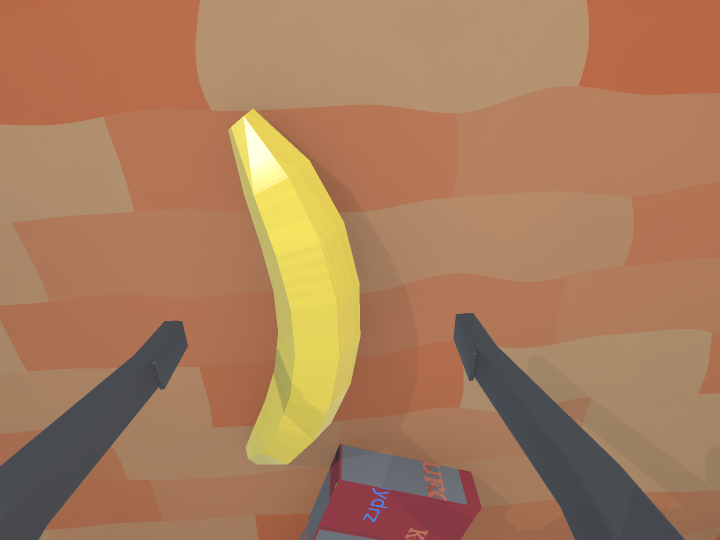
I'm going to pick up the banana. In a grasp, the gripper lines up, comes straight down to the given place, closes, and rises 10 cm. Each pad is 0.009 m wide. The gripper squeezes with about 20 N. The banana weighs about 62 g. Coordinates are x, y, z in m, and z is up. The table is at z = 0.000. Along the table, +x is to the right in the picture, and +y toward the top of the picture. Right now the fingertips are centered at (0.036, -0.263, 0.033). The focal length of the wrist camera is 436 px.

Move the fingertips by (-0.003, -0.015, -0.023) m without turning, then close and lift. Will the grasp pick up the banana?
Yes.

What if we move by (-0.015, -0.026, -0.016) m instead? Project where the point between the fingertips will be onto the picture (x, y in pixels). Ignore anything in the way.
(286, 366)

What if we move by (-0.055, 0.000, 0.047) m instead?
(42, 462)

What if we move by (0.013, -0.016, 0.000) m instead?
(363, 370)

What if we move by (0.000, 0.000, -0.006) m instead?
(321, 319)

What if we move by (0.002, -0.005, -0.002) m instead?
(328, 339)
